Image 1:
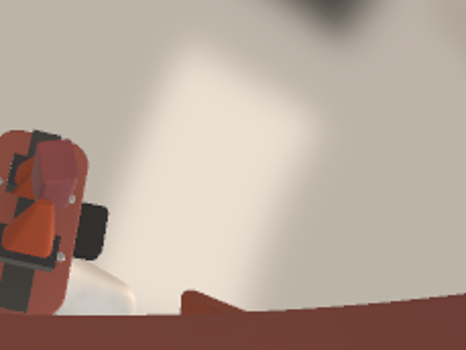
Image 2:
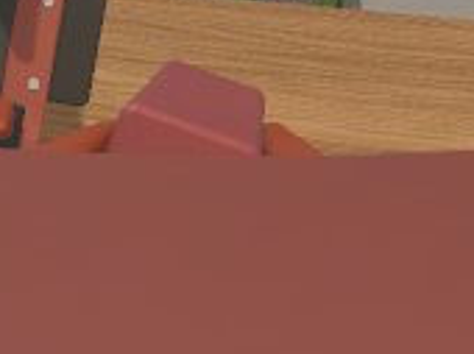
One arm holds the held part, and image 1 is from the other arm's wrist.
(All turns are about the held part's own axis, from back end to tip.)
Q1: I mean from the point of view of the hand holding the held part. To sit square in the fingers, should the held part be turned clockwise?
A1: no
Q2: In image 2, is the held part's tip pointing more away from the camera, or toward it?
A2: away
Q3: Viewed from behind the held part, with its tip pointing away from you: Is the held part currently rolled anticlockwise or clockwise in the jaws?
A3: clockwise
